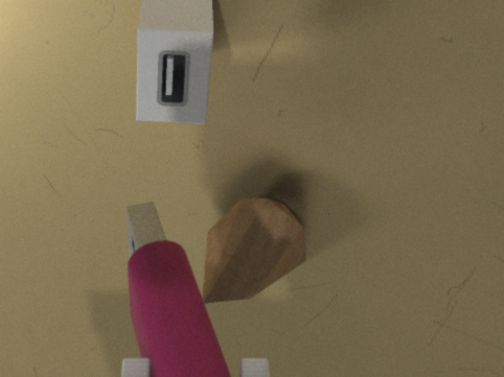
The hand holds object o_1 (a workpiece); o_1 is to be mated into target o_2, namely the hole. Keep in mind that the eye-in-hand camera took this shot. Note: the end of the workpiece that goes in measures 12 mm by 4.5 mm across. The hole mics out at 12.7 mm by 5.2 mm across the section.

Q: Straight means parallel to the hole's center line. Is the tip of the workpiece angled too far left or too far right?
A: Too far left

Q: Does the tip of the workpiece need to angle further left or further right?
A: Further right

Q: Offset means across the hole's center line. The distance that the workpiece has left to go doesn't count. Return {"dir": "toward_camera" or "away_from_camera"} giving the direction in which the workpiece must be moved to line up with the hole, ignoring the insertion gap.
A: {"dir": "away_from_camera"}

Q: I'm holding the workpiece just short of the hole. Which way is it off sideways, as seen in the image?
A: Left.

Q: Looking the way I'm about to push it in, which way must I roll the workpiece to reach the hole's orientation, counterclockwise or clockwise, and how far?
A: Clockwise, 3°.

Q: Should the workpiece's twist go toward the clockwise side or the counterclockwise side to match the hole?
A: clockwise

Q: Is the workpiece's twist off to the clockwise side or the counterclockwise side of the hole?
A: counterclockwise
